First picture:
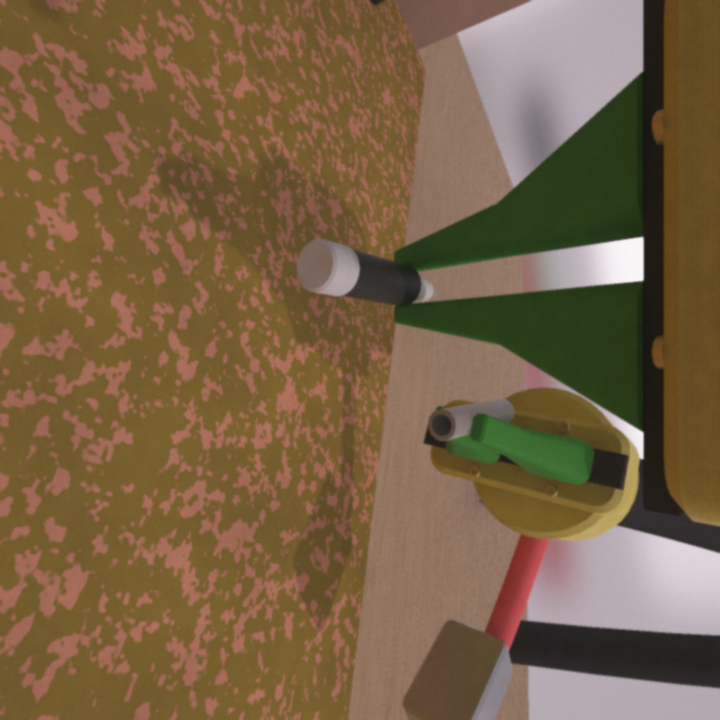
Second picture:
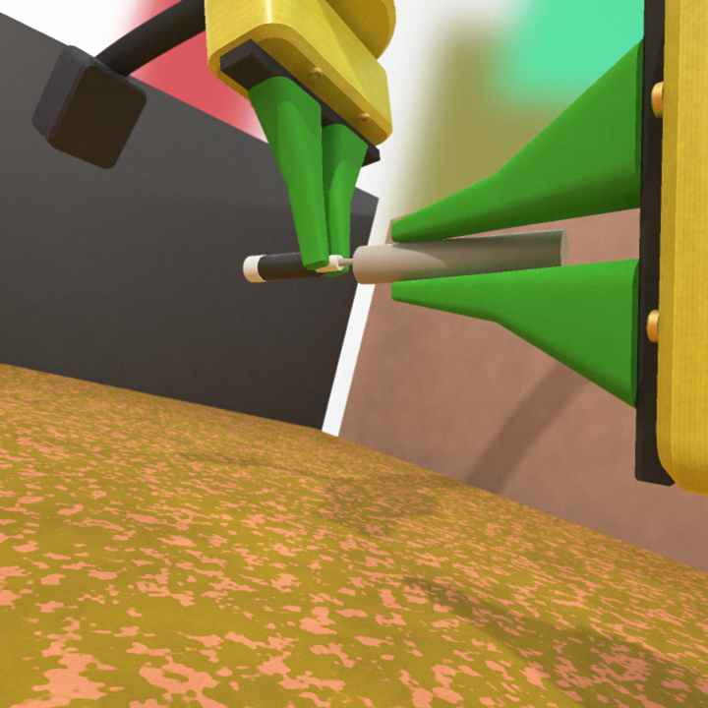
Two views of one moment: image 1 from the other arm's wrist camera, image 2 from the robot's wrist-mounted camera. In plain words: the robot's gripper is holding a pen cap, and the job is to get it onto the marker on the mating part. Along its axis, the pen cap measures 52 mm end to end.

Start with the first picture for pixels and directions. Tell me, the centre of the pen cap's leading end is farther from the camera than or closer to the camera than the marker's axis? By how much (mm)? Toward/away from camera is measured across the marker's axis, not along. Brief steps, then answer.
The first picture: leading end at (441, 425), marker at (435, 293)
The second picture: leading end at (361, 265), marker at (354, 261)
Let g be the gap along the axis, d the offset away from the first picture's camera, and s the offset downward in the first picture
s ≈ 38.7 mm
In the first picture it looks 12.2 mm out along the axis: 0.49 g - 0.84 d + 0.23 s = 12.2
In the second picture it looks 1.7 mm out along the axis: 0.85 g - 0.13 d - 0.5 s = 1.7
Solving: g = 26.5 mm, d = 11.5 mm
Answer: 11.5 mm farther
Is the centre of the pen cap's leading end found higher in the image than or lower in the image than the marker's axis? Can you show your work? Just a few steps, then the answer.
Leading end at (441, 425), marker at (435, 293)
Gap along the axis ≈ 26.6 mm
Pushed straight on, it lands at (397, 433)
Its miss has a component of 140.0 px down in the image
Scale that way ≈ 3.62 px/mm
Offset = 140.0 / 3.62 = 38.7 mm
Answer: Lower
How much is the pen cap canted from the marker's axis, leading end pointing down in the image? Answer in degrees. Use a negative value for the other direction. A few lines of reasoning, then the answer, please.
Leading end at (441, 425)
50 mm back along its center line: (500, 411)
If it were straight, that would be at (500, 414)
The difference has a component of 2.6 px up in the image
At about 2.52 px/mm, that's 2.6 / 2.52 = 1.0 mm
Its back end leans asin(1.0 / 50) = 1° that way, so its leading end points down in the image
Answer: 1
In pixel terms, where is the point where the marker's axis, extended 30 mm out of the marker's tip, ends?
(480, 304)
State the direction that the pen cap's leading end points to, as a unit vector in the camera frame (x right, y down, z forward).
[-0.59, 0.01, -0.81]
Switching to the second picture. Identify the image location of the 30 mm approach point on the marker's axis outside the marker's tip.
(432, 255)
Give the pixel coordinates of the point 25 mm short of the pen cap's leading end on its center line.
(449, 260)
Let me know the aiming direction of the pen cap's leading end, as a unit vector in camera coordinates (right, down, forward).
[-0.86, -0.03, 0.51]
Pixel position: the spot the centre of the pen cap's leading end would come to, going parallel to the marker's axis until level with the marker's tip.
(284, 271)
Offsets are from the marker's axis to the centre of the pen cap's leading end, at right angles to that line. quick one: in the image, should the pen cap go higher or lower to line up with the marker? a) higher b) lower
a
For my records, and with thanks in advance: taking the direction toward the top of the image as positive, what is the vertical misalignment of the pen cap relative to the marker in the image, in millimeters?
-1.5 mm
